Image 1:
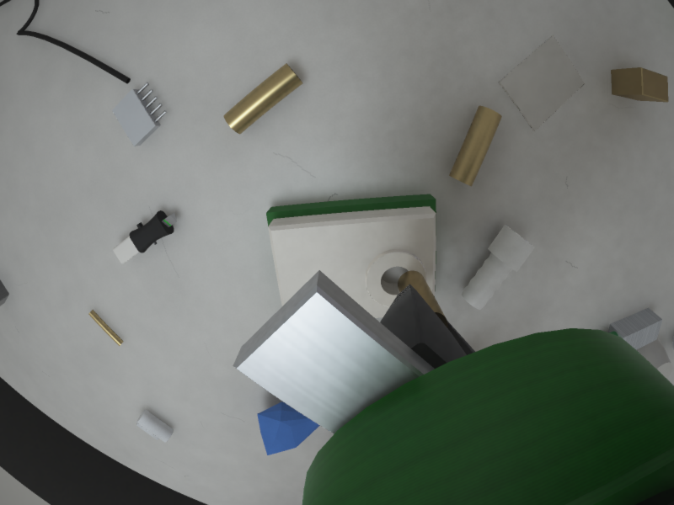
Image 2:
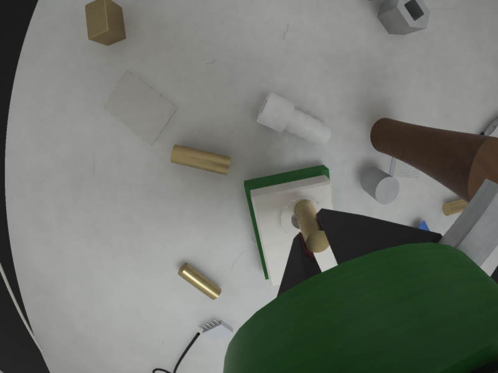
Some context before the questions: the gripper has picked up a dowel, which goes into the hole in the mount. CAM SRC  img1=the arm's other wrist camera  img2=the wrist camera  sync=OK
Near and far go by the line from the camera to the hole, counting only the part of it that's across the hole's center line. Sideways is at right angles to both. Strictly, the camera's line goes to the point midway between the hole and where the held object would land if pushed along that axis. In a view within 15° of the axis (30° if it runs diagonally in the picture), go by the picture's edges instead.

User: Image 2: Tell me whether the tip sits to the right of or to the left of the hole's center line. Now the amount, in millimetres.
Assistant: 3.6 mm right
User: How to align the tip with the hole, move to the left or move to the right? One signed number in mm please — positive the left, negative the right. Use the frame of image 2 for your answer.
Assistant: +3.6
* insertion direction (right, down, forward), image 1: [0.03, -0.37, 0.93]
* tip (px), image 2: (303,209)
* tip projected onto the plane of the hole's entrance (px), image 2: (303,209)
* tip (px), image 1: (411,283)
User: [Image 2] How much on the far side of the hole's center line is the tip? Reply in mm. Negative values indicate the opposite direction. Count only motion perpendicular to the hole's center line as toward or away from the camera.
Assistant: -5.9
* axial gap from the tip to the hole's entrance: 0.5 mm
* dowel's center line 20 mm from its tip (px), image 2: (310,224)
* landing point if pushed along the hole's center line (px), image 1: (411,283)
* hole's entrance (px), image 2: (302,219)
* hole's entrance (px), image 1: (396,281)
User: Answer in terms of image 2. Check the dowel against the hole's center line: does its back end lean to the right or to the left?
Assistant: left
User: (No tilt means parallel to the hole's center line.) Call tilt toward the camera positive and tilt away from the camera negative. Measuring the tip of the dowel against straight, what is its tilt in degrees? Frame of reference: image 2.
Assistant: -2°
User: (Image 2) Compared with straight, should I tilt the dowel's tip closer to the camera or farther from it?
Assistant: Closer to the camera.
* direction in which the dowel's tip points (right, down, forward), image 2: [0.01, -0.33, 0.95]
